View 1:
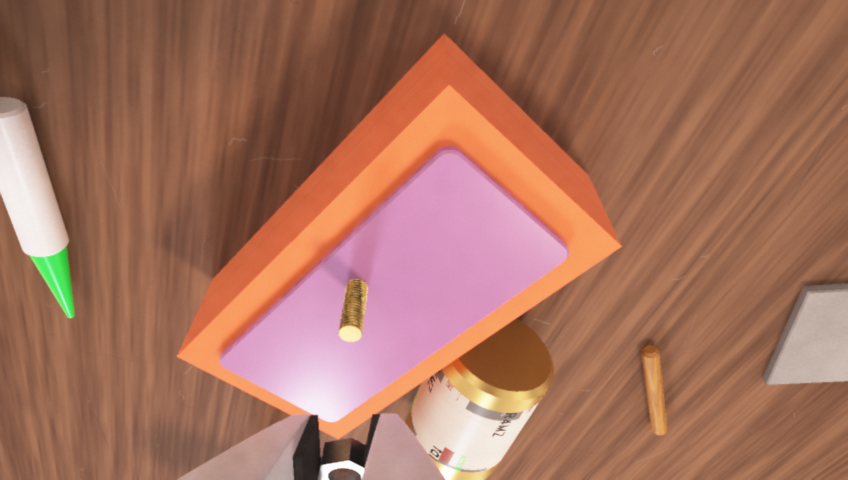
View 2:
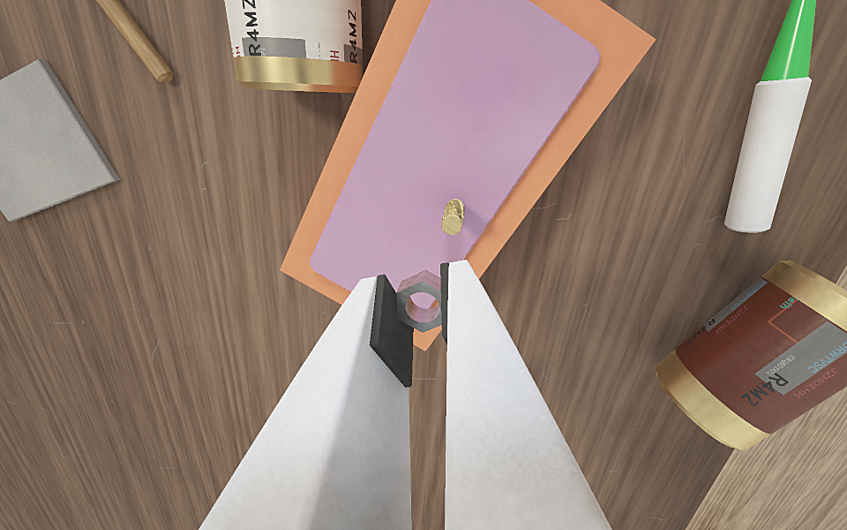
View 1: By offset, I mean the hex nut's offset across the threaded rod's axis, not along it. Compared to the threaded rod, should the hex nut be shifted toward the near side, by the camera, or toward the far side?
Toward the far side, 3.2 mm.
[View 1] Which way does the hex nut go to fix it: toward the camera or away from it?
Away from the camera, 3.2 mm.
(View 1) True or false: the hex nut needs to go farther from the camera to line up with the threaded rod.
True
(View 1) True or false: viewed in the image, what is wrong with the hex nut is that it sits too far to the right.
True
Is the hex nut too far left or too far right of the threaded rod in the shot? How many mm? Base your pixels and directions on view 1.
Right, 2.8 mm
